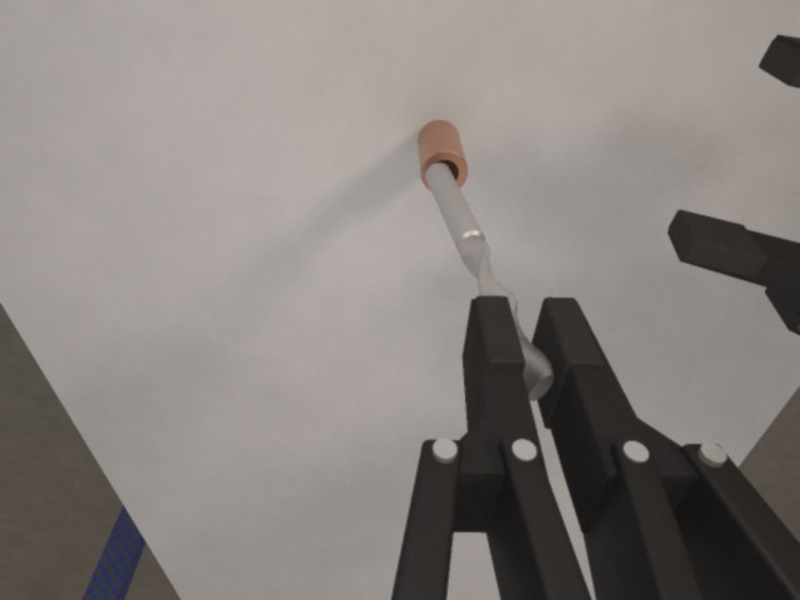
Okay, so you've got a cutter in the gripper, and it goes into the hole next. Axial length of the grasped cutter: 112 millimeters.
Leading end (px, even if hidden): (437, 173)
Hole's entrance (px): (444, 173)
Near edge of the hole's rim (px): (442, 160)
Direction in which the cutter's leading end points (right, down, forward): [-0.18, -0.66, 0.73]
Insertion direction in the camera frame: [-0.01, -0.63, 0.78]
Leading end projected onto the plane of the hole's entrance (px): (436, 170)
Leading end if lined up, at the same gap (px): (444, 176)
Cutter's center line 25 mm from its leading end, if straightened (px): (441, 202)

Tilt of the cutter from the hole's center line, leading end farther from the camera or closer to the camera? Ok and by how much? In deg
5° closer

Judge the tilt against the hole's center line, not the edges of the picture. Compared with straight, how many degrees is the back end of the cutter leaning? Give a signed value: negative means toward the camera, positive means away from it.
+5°

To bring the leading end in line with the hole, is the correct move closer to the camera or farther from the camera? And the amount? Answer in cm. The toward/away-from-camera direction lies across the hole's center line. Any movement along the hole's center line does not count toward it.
0.19 cm farther

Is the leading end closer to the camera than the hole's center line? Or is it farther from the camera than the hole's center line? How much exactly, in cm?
0.19 cm closer

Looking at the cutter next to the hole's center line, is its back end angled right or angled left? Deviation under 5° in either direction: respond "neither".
Right

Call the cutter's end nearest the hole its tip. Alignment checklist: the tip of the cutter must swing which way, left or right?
right
